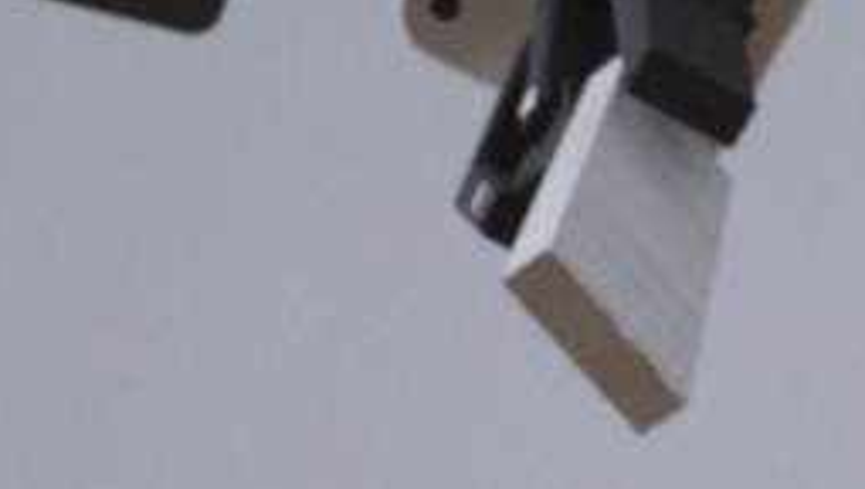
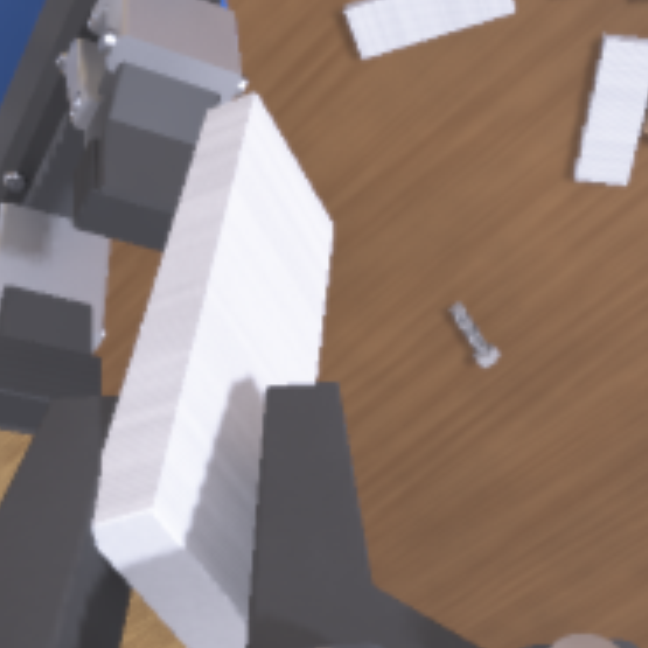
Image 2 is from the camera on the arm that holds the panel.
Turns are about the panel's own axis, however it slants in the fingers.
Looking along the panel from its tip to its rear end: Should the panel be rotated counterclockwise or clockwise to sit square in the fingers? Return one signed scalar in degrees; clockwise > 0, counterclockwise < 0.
-22
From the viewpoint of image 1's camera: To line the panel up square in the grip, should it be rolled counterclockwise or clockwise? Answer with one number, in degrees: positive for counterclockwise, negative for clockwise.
22
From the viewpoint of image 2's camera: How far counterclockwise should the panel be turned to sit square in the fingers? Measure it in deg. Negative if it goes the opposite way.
-22
